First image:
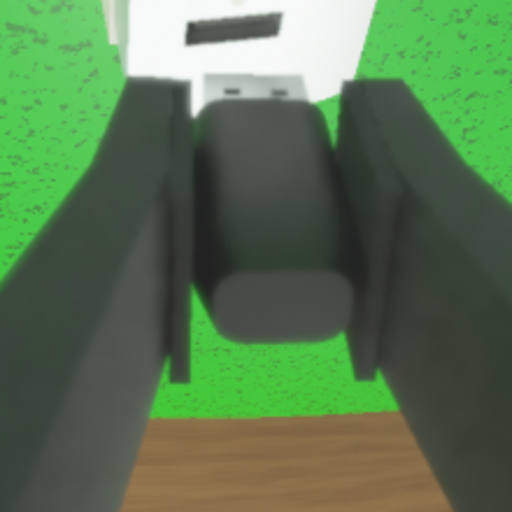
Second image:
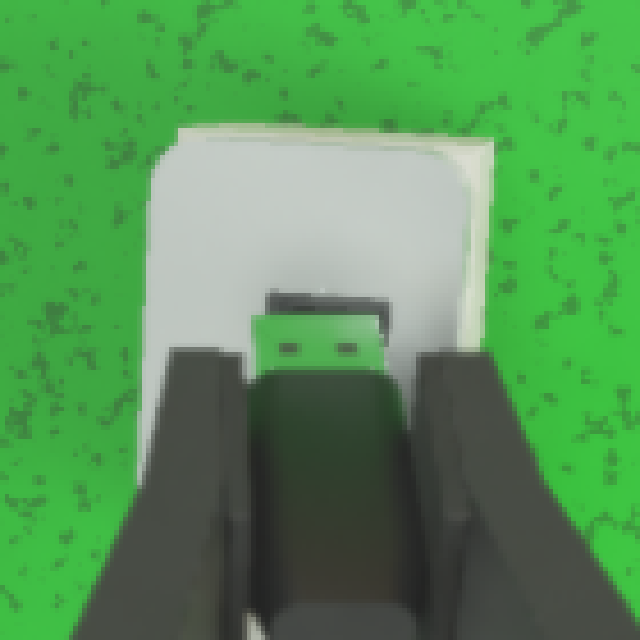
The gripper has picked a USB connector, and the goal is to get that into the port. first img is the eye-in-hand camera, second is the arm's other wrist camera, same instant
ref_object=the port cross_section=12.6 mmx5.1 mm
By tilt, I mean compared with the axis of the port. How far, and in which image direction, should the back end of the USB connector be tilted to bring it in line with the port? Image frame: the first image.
4° to the right
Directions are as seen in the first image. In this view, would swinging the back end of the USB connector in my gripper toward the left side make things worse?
Yes
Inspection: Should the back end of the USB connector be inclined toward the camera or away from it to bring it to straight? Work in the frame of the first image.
The back end should be inclined 29° away from the camera.
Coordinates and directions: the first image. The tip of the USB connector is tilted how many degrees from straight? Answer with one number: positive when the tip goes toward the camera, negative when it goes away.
-29°
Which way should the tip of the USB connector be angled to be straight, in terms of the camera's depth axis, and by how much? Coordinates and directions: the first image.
Toward the camera, 29°
